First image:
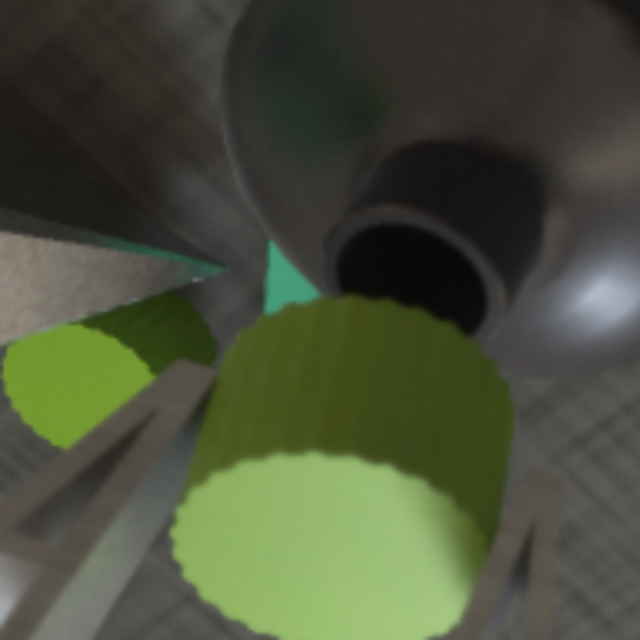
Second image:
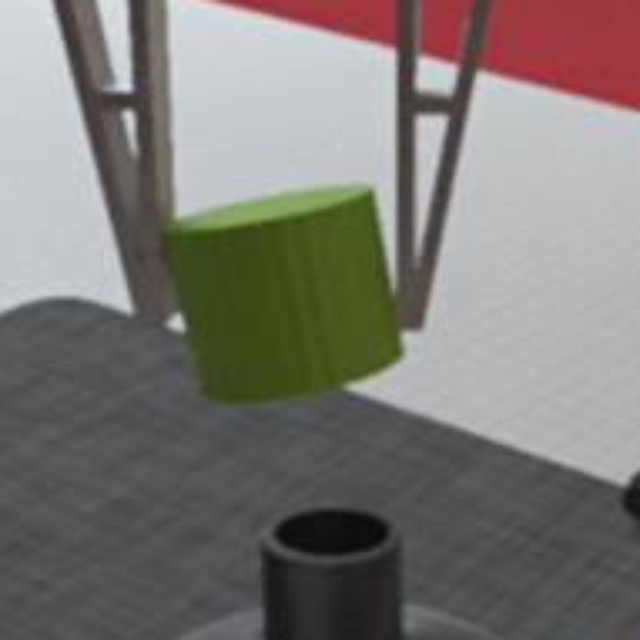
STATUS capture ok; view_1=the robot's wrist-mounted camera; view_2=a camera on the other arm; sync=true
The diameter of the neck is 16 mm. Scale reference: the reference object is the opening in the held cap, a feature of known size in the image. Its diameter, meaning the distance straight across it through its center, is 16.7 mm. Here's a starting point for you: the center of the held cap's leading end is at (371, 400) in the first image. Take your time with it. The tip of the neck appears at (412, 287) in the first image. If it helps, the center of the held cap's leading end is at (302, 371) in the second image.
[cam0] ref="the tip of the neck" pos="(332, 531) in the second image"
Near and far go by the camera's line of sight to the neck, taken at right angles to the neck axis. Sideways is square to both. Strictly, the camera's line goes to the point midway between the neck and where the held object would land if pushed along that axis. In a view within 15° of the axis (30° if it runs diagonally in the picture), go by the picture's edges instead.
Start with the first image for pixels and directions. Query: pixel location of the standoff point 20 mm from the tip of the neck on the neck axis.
(330, 418)
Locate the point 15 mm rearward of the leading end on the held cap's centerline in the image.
(341, 535)
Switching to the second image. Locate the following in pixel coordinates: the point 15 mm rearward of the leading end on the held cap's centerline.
(272, 229)
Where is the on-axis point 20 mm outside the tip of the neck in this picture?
(329, 358)
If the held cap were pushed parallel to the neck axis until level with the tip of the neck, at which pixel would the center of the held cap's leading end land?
(306, 540)
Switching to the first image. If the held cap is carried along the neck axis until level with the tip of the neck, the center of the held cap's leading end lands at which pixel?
(447, 276)
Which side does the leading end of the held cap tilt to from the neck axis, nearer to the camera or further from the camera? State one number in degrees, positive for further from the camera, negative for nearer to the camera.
-1
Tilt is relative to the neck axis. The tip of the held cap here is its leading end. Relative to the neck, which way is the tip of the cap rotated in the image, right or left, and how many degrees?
Left, 12 degrees
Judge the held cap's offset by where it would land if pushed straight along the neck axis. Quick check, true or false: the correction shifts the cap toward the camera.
False
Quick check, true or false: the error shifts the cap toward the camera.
True
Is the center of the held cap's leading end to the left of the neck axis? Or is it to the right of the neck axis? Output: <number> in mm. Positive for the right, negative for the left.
1.9
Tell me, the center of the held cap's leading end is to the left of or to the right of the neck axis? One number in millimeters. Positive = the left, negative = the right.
-1.9
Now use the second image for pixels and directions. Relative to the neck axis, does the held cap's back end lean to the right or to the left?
left
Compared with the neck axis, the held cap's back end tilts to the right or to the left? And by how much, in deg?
left, 10°
